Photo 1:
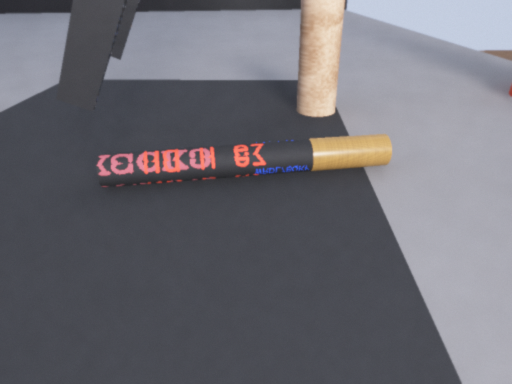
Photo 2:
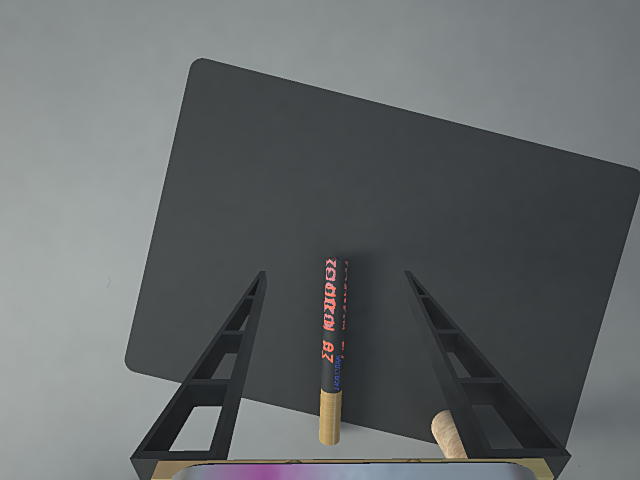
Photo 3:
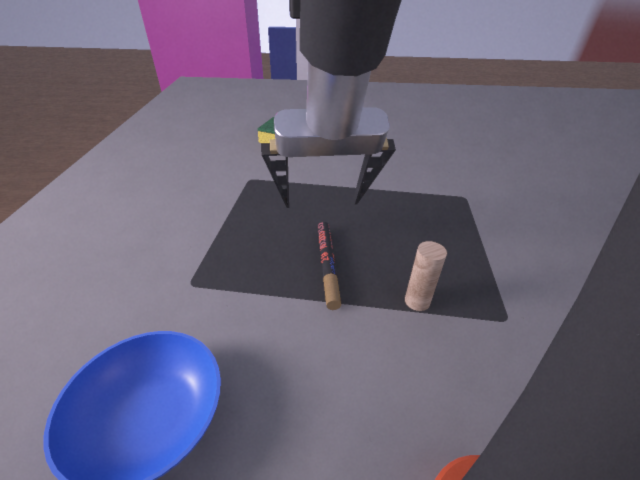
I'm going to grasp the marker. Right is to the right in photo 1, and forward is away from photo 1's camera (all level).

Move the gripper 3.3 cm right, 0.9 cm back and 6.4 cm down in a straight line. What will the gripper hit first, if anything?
The table
